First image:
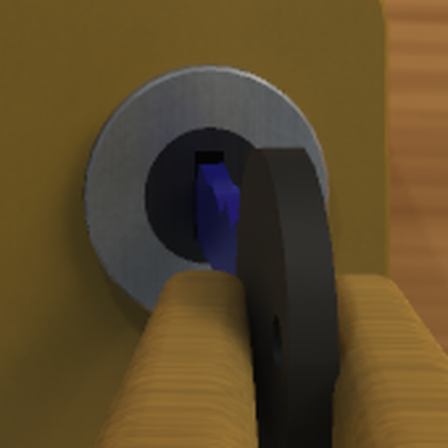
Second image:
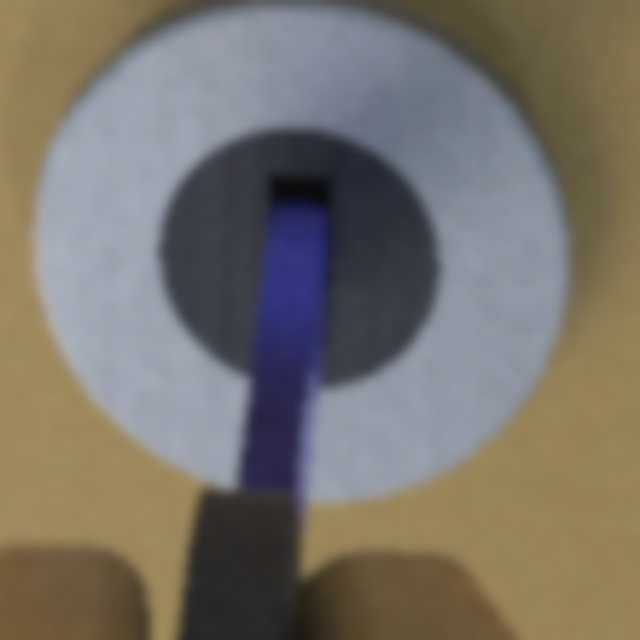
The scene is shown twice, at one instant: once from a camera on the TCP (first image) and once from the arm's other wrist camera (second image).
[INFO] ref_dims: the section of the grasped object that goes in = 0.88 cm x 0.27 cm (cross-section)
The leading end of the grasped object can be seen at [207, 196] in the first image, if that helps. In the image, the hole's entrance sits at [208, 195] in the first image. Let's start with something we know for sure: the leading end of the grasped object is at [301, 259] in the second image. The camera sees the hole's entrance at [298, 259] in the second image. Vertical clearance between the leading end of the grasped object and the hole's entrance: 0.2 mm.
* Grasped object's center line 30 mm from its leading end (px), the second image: [261, 600]
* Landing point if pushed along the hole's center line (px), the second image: [301, 257]
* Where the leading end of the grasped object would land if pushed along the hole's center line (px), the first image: [207, 196]

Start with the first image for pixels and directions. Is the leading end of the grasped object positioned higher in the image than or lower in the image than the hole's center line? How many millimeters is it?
0 mm
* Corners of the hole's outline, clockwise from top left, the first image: [194, 151], [223, 151], [223, 238], [193, 239]
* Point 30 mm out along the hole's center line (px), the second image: [254, 598]

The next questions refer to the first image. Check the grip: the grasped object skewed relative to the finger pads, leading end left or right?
Left

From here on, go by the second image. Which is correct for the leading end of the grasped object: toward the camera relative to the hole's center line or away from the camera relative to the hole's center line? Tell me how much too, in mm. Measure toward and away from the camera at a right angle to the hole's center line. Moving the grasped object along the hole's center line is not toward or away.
0 mm
